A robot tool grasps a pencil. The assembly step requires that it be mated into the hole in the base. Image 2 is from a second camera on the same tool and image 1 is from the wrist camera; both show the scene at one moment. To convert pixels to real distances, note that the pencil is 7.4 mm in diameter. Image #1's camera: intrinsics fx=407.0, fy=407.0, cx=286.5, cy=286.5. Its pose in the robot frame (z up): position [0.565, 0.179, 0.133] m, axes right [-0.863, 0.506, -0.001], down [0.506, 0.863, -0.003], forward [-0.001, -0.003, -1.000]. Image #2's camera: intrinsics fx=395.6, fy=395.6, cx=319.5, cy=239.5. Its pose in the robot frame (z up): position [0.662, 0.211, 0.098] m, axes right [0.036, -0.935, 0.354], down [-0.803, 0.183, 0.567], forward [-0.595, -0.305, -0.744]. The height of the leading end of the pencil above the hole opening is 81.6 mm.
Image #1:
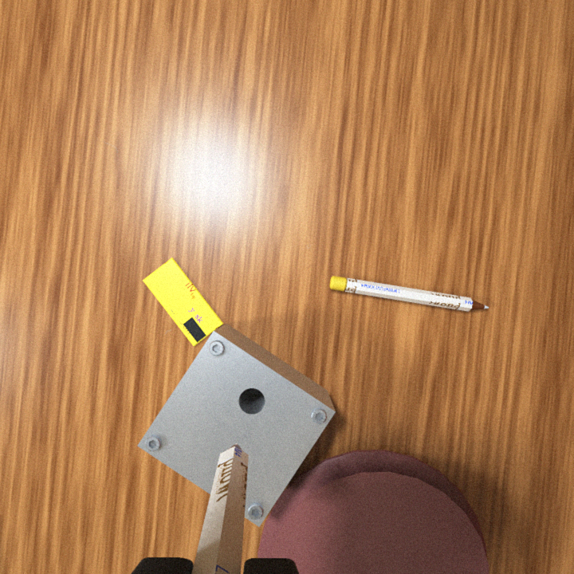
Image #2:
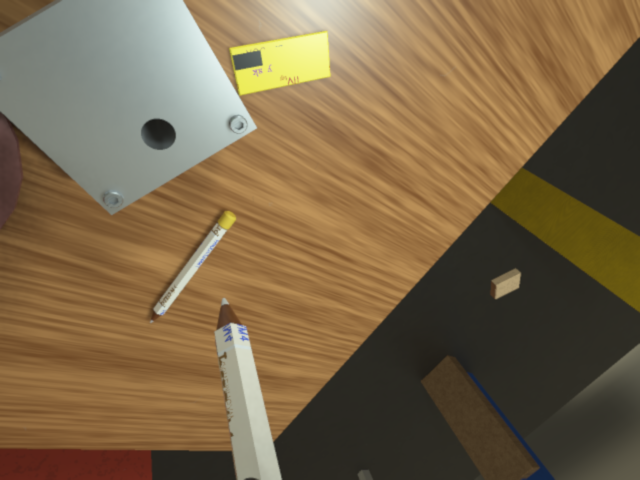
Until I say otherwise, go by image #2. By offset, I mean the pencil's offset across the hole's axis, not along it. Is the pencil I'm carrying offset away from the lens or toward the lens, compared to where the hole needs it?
It's offset away from the lens.
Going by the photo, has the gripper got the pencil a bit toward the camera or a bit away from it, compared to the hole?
A bit away from the camera, 9 mm.
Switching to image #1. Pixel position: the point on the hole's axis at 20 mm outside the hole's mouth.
(247, 415)
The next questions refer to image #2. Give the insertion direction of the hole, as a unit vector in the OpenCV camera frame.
[-0.35, -0.57, 0.74]
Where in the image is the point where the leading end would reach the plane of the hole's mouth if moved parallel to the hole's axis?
(186, 154)
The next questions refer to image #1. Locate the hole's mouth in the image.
(251, 401)
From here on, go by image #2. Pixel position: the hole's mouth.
(158, 134)
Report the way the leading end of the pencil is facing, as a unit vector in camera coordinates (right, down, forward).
[-0.32, -0.62, 0.72]
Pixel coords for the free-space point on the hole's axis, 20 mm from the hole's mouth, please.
(161, 157)
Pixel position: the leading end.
(223, 299)
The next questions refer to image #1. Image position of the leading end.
(236, 444)
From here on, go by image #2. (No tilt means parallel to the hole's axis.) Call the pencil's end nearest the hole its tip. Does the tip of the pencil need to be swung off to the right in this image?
No.
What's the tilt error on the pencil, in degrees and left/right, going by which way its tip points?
2° right
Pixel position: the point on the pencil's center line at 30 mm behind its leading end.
(247, 424)
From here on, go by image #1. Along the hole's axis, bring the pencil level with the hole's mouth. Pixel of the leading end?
(259, 375)
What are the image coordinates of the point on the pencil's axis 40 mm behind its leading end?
(221, 546)
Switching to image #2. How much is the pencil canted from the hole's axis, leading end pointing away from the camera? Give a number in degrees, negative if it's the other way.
-3
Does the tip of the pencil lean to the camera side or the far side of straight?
It leans to the camera side, by 3°.
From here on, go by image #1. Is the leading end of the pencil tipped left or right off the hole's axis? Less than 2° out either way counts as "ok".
Left
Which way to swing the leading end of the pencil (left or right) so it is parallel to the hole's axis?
Right
